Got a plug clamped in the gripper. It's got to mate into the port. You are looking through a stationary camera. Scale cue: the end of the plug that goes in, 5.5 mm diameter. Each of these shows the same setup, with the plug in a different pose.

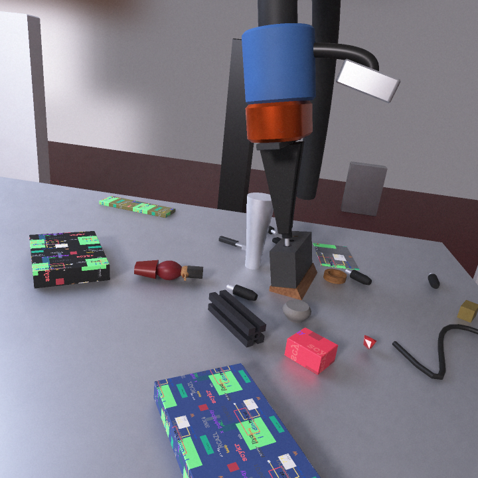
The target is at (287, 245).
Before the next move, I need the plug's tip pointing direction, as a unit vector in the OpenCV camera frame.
[0.07, 0.95, 0.31]

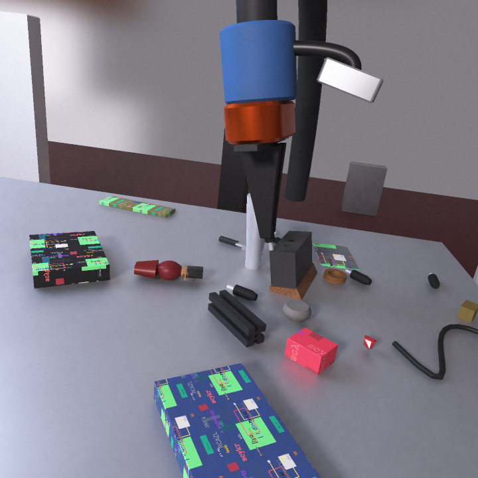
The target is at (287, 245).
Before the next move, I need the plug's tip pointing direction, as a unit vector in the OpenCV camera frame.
[0.19, 0.94, 0.26]

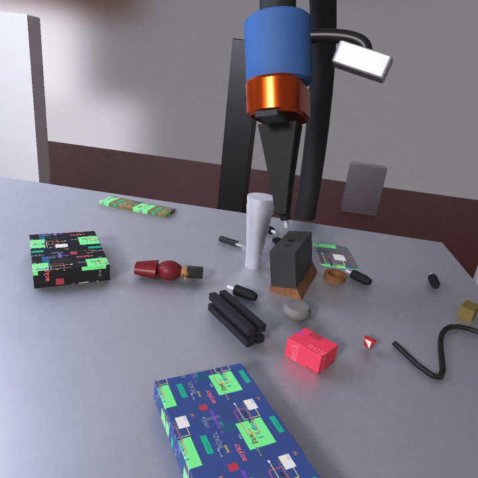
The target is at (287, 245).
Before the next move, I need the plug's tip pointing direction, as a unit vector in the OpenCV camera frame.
[0.16, 0.94, 0.31]

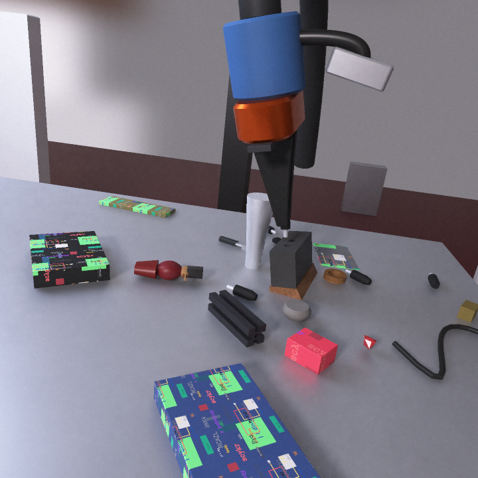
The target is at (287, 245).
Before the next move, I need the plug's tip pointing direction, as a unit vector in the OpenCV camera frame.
[0.07, 0.95, 0.31]

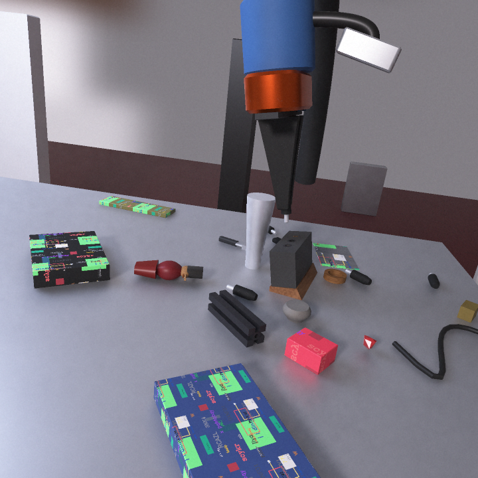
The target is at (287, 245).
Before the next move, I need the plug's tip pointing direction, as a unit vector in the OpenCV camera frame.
[0.07, 0.95, 0.31]
